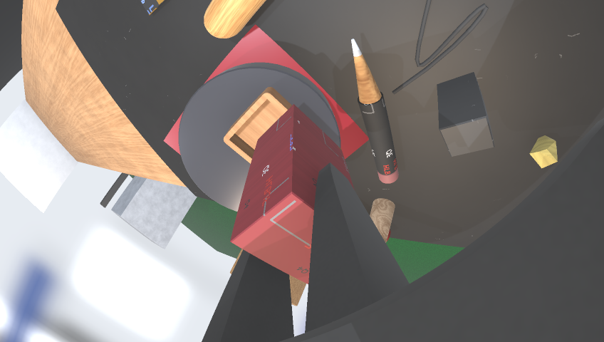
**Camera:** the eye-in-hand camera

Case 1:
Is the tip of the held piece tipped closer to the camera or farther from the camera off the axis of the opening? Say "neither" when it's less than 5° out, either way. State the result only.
neither
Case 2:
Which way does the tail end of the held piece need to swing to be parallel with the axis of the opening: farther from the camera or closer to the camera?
Closer
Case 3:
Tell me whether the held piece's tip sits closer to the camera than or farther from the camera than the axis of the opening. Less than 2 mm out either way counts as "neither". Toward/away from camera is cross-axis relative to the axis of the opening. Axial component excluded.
Closer
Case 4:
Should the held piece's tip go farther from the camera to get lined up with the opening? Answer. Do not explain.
Yes
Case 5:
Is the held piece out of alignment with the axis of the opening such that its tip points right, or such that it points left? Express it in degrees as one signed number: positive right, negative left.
-1
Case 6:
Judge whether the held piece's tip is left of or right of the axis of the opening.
Right
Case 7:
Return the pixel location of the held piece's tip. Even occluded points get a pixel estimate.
(300, 143)
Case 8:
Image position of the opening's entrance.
(274, 144)
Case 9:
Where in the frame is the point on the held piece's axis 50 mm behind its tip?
(302, 202)
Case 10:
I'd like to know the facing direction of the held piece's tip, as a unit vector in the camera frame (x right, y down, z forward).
[-0.02, -0.54, 0.84]
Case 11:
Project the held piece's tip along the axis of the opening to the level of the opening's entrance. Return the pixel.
(300, 139)
